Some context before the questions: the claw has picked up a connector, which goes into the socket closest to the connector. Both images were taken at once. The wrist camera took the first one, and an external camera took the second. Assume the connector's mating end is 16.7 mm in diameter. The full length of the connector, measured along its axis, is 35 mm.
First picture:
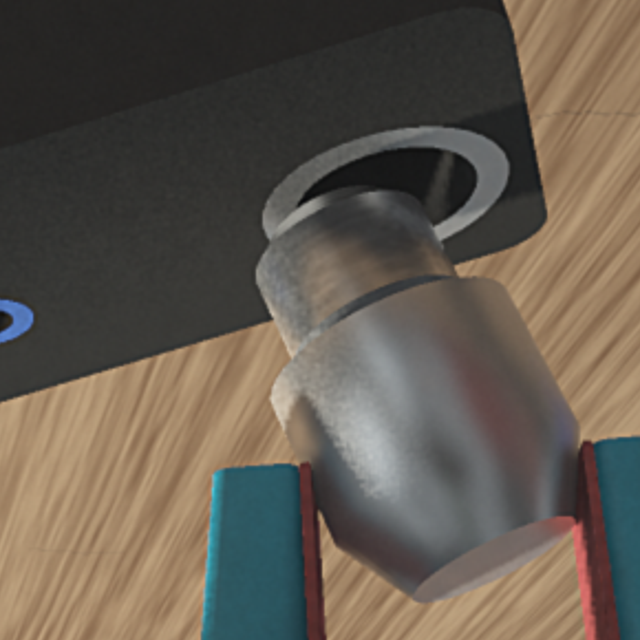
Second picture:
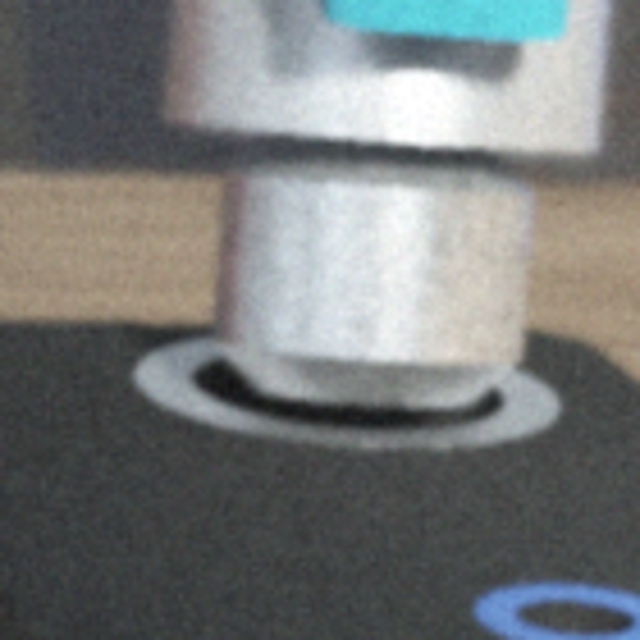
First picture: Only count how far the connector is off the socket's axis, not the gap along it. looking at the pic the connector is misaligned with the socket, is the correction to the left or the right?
to the right
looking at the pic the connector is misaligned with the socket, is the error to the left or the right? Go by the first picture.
to the left
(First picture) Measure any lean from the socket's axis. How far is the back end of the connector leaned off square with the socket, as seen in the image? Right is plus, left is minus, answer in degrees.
11°
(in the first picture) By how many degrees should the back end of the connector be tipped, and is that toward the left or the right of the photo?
11°, toward the left.
